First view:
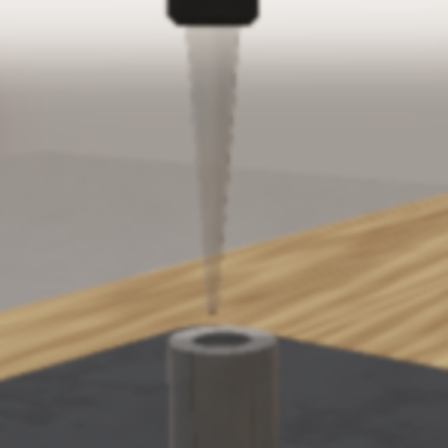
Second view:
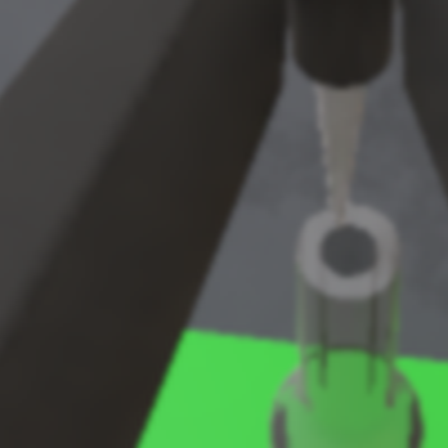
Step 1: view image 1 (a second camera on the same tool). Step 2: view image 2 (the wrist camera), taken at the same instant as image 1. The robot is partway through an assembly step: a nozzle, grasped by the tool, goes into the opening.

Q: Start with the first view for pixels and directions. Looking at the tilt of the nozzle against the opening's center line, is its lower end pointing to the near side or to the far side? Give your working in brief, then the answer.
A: If it were straight, the nozzle would be seen about 76° from end-on
It's seen about 78° from end-on
Its rear end leans 78 - 76 = 2° to the far side, so its lower end points to the near side
=> near side
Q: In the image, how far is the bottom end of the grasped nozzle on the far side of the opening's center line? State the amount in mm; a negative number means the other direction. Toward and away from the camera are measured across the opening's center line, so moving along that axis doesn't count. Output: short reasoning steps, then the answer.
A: The first view: lower end at x=212, y=313, opening at x=222, y=339
The second view: lower end at x=338, y=223, opening at x=349, y=250
Let g be the gap along the axis, d the offset away from the first view's camera, and s the offset to the right in the first view
s ≈ -1.0 mm
In the first view it looks 2.6 mm out along the axis: 0.97 g + 0.25 d = 2.6
In the second view it looks 2.8 mm out along the axis: 0.49 g + 0.87 d + 0.08 s = 2.8
Solving: g = 2.1 mm, d = 2.1 mm
=> 2.1
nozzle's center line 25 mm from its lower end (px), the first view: x=212, y=66
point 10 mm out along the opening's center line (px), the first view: x=221, y=240
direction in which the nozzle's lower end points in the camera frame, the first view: [-0.01, 1.00, 0.06]
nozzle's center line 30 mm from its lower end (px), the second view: x=341, y=46
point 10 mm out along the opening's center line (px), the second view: x=349, y=200
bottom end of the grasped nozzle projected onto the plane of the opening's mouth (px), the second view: x=338, y=234
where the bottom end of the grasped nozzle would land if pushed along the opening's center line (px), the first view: x=212, y=334
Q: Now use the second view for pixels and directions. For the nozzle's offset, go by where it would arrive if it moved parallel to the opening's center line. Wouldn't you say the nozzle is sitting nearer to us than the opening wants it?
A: No
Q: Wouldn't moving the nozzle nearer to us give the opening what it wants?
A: Yes
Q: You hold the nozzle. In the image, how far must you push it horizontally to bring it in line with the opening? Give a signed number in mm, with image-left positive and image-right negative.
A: -1.1 mm
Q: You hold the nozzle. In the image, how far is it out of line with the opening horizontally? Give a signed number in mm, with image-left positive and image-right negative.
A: +1.1 mm
